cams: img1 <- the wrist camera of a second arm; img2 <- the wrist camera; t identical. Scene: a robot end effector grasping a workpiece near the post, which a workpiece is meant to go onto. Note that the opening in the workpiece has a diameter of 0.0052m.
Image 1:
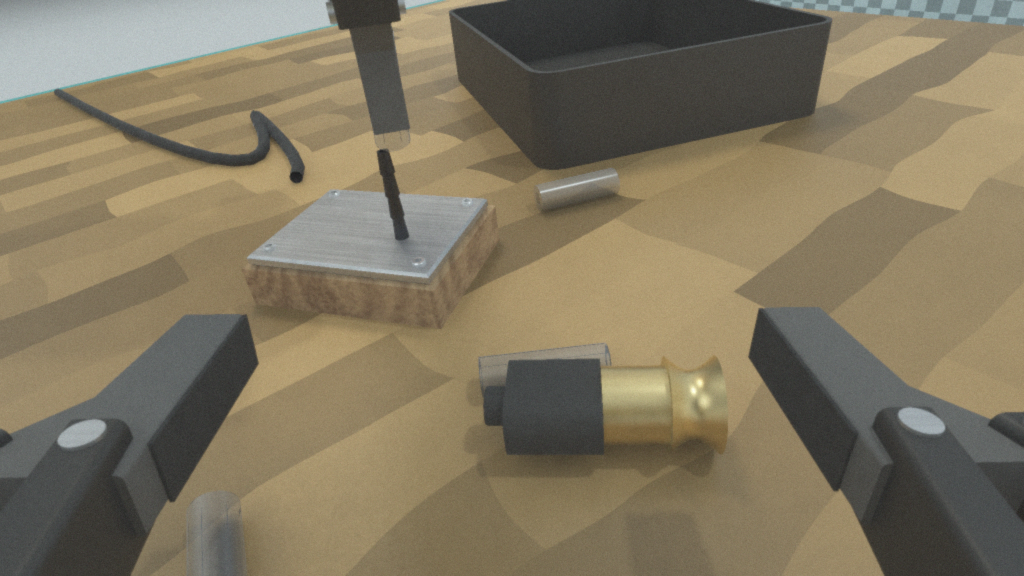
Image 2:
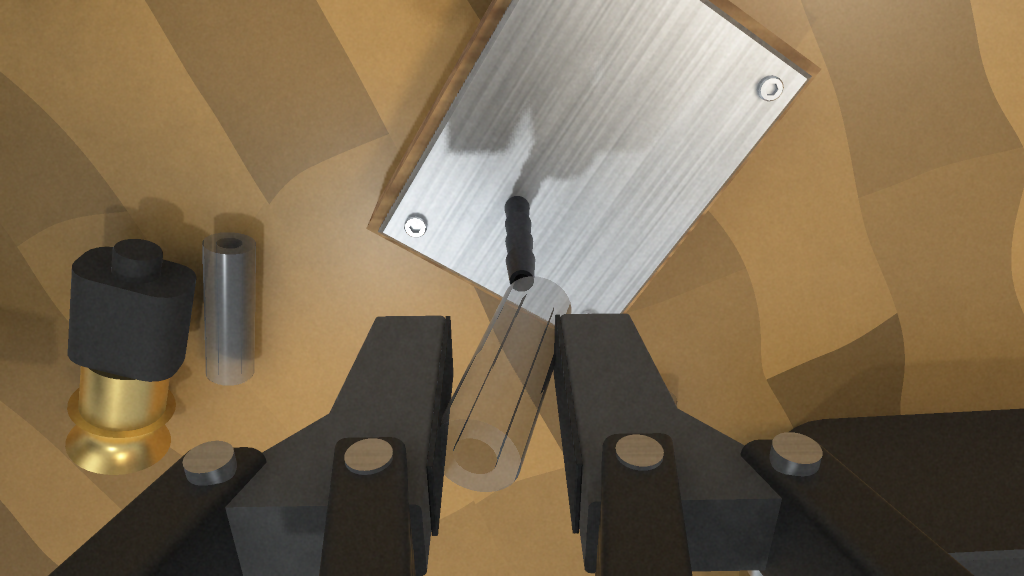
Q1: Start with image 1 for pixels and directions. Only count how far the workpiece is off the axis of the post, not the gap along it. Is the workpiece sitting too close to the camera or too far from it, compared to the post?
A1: Too far

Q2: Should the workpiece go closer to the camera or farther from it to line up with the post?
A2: Closer

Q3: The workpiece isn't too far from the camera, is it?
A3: Yes, it is.

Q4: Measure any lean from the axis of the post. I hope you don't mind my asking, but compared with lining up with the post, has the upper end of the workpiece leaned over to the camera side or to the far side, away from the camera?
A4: Camera side

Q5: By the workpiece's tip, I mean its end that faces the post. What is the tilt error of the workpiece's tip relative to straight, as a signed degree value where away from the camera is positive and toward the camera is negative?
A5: +14.7°

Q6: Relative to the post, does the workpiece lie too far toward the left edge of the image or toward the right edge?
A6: It lies too far toward the right edge.
